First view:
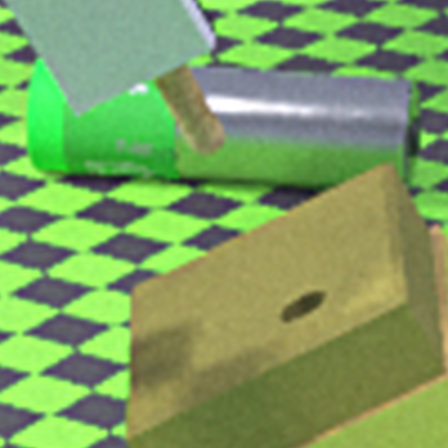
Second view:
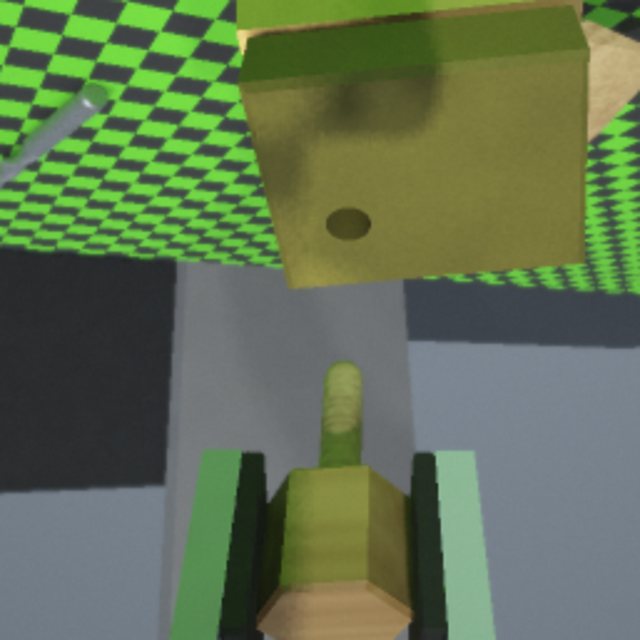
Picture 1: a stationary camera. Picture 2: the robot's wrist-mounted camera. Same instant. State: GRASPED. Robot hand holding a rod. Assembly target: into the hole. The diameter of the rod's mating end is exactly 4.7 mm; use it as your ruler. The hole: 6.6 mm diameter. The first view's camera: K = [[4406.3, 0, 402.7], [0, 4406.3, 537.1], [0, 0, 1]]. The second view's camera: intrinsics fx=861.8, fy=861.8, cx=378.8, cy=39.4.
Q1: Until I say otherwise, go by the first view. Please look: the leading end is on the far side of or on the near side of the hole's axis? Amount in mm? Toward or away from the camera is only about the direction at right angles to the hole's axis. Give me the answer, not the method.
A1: 0 mm
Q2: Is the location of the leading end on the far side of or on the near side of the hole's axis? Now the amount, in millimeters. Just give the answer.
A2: 0 mm
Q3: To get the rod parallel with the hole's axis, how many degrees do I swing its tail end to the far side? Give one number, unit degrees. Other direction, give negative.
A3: +1
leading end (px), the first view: (215, 151)
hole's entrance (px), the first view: (302, 306)
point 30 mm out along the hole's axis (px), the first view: (188, 108)
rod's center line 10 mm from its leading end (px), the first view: (176, 84)
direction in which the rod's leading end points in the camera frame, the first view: [0.45, 0.78, 0.42]
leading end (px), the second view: (344, 364)
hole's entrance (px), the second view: (348, 224)
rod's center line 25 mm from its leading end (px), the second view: (335, 585)
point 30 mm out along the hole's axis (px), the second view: (343, 411)
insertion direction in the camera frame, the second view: [-0.01, -0.54, 0.84]
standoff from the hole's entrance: 24 mm
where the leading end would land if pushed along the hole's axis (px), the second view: (348, 225)
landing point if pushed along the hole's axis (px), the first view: (304, 305)
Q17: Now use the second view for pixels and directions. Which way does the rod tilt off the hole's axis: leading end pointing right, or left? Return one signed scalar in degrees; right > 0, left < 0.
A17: +1
